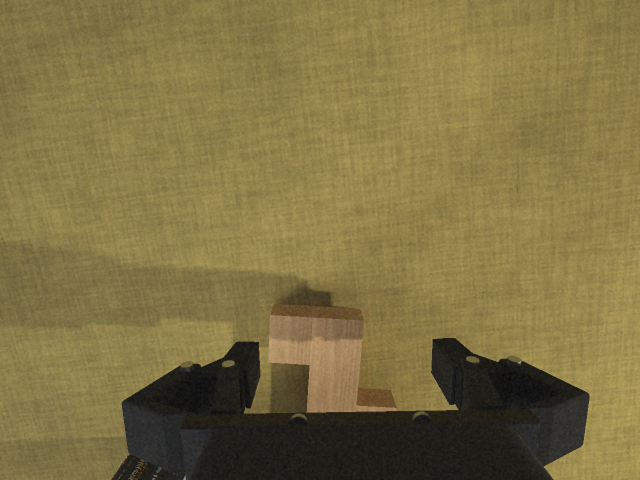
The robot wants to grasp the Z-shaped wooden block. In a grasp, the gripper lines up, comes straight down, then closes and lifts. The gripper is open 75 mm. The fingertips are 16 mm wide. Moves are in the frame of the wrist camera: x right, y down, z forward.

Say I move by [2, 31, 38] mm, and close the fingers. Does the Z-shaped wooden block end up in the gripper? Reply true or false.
true
